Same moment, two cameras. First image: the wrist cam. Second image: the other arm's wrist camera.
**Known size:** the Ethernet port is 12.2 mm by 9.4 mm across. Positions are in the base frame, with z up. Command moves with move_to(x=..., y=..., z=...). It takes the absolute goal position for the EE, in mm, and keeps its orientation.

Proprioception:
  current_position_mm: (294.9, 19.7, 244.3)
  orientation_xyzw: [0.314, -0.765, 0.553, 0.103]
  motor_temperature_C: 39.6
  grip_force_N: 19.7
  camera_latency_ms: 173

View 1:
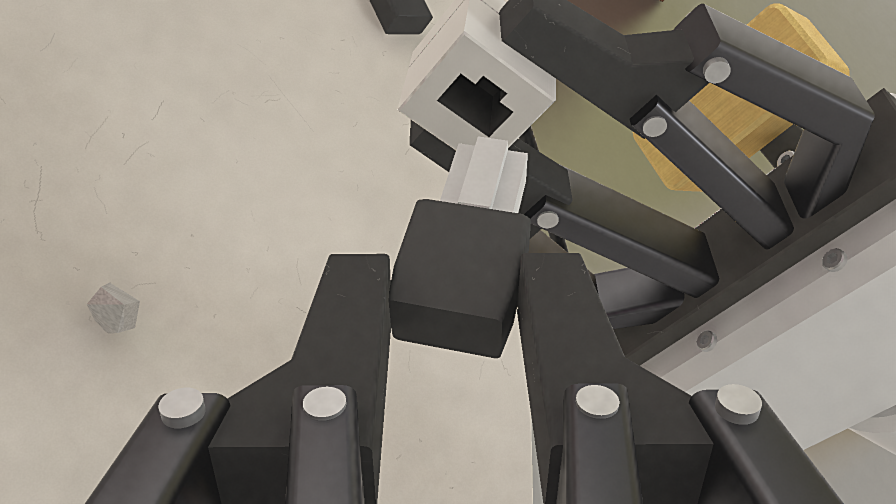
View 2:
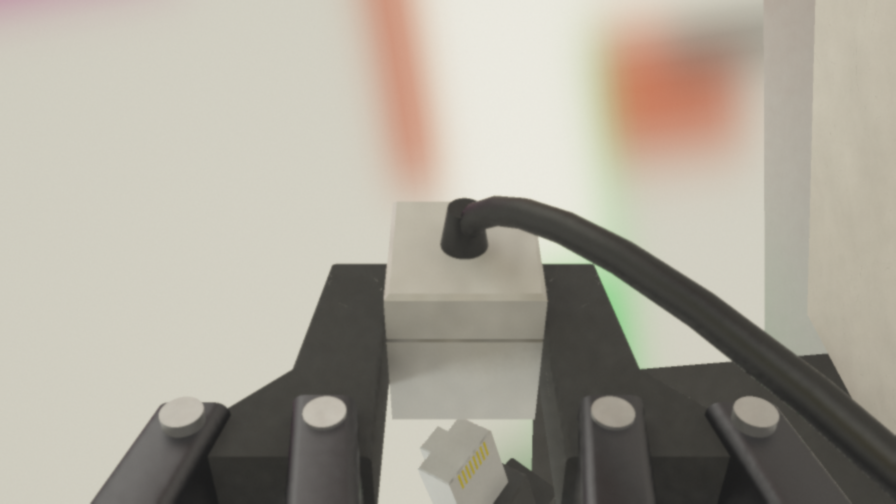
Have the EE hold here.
move_to(x=294.9, y=19.7, z=244.3)
